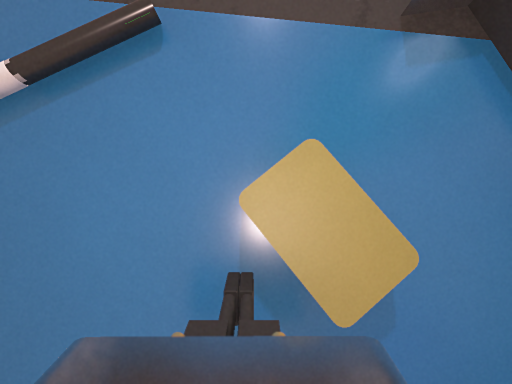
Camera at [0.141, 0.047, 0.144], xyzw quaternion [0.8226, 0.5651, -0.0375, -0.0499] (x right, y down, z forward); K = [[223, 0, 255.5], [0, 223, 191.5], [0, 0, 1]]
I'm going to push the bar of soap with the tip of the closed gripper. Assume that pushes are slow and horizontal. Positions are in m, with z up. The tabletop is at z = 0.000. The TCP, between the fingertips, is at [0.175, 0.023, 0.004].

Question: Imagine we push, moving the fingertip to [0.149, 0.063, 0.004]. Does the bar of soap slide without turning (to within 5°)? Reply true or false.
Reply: false
